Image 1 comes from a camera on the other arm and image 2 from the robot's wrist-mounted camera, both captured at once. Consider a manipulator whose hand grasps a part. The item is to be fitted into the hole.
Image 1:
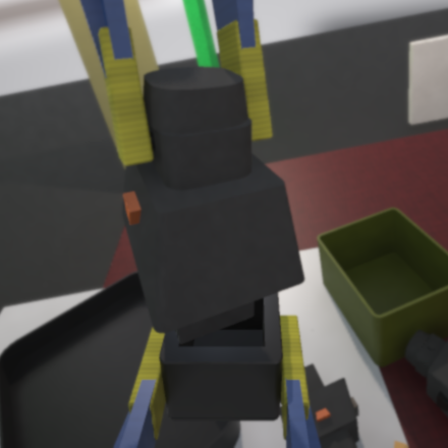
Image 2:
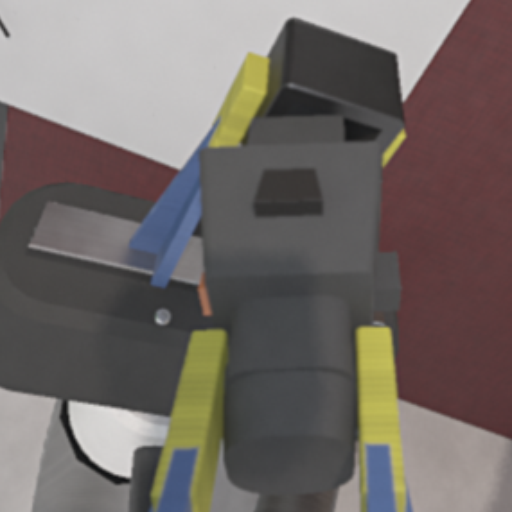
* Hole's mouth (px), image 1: [224, 311]
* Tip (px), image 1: [205, 304]
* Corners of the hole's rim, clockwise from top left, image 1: [191, 281], [263, 281], [265, 346], [178, 346]
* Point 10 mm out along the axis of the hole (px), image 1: [223, 288]
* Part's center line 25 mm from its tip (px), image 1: [202, 242]
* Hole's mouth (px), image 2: [319, 145]
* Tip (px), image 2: [299, 146]
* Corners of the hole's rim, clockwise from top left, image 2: [294, 101], [383, 129], [342, 184], [258, 160]
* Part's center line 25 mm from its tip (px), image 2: [296, 224]
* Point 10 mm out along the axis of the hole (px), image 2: [318, 174]
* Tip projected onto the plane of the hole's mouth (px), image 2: [299, 138]
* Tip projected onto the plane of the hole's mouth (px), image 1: [206, 310]
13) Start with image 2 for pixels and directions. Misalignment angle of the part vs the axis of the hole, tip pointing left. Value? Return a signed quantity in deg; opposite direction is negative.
+1
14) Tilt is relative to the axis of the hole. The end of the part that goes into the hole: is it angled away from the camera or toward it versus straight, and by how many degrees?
Away from the camera, 2°
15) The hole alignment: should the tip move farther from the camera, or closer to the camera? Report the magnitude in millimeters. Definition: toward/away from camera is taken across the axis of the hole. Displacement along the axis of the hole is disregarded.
2.7 mm farther
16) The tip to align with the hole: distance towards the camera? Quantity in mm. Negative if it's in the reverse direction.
-2.7
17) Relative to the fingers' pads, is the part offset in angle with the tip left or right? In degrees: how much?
1 degree left
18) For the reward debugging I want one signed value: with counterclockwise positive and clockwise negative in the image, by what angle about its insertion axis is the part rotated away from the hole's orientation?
26°
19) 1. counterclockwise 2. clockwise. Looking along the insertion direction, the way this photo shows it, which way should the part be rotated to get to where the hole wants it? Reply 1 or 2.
2
